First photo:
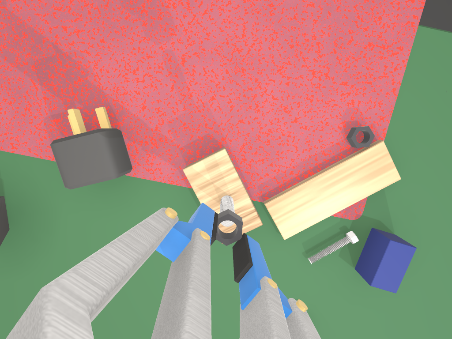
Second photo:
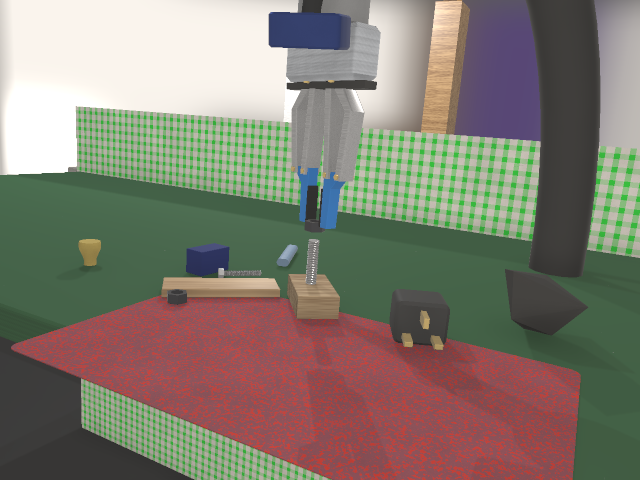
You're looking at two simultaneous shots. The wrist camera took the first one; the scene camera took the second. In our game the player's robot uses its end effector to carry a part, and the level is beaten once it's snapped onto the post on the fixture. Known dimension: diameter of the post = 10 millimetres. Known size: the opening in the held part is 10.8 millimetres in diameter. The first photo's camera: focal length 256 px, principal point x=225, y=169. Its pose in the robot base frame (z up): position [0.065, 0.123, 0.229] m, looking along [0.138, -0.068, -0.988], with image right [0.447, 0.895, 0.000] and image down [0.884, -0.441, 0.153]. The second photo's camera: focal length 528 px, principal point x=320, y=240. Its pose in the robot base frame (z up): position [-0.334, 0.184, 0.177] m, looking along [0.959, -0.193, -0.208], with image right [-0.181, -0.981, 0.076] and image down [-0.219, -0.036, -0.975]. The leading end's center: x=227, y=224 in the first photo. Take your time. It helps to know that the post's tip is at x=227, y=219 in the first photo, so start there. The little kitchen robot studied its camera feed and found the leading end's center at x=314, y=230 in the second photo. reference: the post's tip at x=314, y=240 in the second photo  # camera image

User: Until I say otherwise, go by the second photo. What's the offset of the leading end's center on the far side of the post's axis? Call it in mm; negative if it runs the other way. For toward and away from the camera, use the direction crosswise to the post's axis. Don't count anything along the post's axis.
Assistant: -0.2
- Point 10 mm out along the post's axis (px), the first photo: x=227, y=225
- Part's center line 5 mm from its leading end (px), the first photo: x=227, y=227
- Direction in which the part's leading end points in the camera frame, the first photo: [0.00, -0.15, 0.99]
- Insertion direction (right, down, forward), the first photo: [0.00, -0.15, 0.99]
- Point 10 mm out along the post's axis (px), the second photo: x=314, y=229
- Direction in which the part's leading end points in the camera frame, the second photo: [-0.08, 0.98, 0.21]
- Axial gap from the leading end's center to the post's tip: 8.5 mm
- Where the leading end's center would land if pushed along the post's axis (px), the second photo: x=314, y=240
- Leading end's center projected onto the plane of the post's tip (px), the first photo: x=227, y=219
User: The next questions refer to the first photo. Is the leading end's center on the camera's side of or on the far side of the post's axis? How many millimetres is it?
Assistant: Camera's side, 0.2 mm
